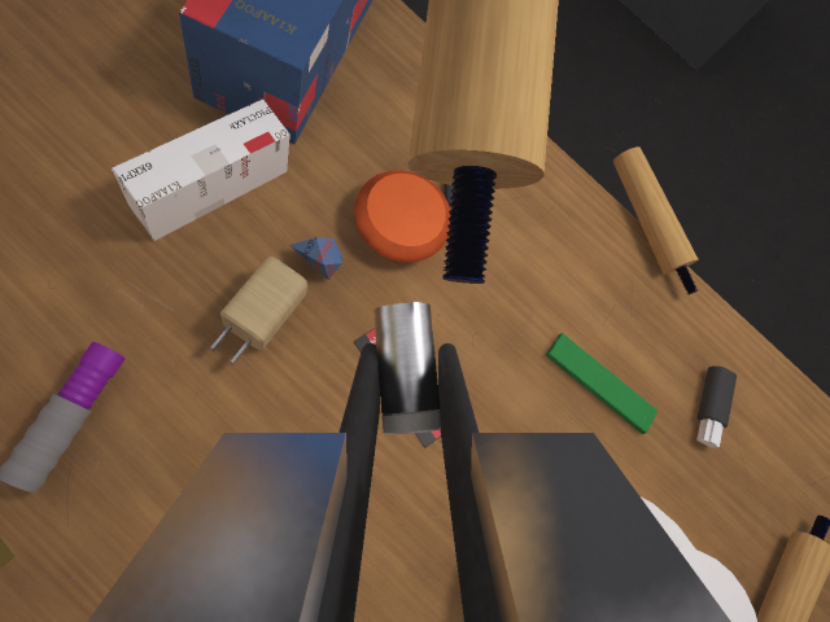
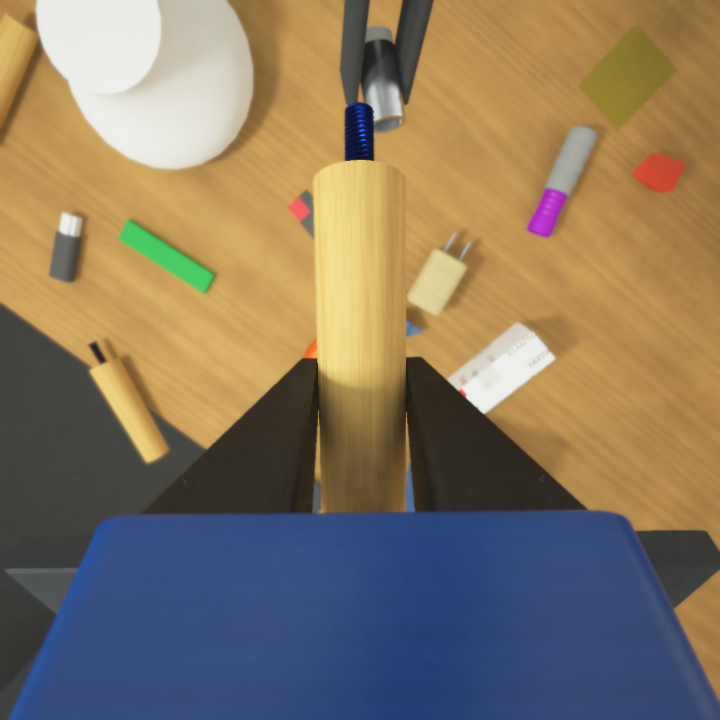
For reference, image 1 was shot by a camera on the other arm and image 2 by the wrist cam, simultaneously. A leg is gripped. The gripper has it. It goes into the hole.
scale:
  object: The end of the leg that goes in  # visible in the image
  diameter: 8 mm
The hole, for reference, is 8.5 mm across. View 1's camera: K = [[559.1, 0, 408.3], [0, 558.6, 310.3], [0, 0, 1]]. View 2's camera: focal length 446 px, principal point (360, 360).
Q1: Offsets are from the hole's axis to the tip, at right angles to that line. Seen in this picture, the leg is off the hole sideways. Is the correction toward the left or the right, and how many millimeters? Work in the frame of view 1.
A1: Toward the left, 12.1 mm
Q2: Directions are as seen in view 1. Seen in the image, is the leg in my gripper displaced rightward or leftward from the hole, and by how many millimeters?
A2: Rightward, 12.1 mm
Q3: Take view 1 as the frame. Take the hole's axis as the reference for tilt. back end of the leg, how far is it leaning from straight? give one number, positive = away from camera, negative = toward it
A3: -7°
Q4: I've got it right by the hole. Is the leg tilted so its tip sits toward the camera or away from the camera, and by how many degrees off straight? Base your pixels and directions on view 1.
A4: Tip away from the camera, 7°
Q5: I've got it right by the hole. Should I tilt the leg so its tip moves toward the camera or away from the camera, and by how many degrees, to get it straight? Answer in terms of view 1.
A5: Tip toward the camera, 7°
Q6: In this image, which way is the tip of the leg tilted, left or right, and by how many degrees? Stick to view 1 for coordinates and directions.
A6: Left, 12 degrees
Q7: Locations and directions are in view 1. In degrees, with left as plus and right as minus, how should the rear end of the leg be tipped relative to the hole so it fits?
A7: +12°
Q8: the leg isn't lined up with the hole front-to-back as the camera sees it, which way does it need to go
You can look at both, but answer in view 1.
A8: back, away from the camera
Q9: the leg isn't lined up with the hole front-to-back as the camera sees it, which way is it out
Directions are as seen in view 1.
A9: forward, toward the camera
